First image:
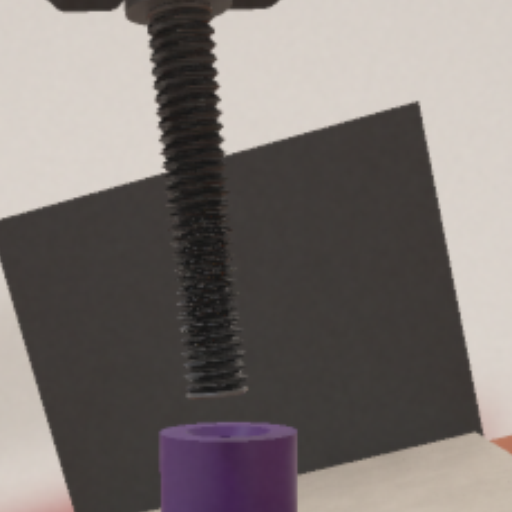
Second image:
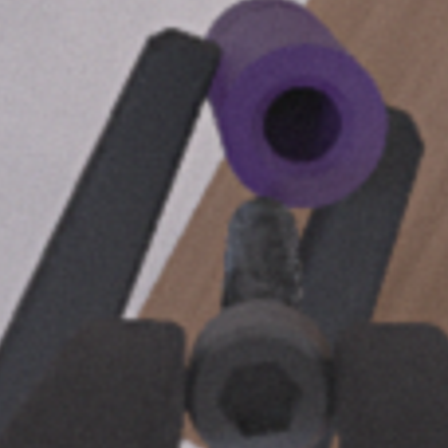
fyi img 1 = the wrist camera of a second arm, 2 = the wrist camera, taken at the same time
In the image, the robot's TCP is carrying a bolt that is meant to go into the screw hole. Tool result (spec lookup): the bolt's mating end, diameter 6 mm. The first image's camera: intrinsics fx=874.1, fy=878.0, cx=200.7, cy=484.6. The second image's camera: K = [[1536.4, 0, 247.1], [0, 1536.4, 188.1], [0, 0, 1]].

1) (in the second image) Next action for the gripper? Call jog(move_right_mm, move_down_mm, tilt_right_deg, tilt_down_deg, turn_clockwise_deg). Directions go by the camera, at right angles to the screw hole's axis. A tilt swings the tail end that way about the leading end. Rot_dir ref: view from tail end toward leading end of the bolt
jog(4.0, -7.7, 5, 0, 0)
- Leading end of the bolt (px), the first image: (217, 394)
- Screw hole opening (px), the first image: (228, 431)
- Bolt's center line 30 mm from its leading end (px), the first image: (182, 51)
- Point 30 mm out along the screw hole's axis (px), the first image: (225, 128)
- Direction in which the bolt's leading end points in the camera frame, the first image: [0.10, 0.97, 0.22]
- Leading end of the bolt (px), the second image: (262, 228)
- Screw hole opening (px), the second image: (303, 127)
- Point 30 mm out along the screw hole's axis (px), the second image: (355, 218)
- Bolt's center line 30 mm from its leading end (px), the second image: (261, 352)
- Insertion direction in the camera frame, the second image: [-0.08, -0.24, 0.97]
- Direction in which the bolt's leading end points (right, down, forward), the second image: [0.01, -0.24, 0.97]
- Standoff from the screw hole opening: 4.6 mm
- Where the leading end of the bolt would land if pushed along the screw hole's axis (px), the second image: (257, 214)
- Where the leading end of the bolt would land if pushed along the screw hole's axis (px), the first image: (218, 443)
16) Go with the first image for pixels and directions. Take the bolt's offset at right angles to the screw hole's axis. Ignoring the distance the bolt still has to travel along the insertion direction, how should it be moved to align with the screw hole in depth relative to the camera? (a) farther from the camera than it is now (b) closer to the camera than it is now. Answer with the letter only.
a
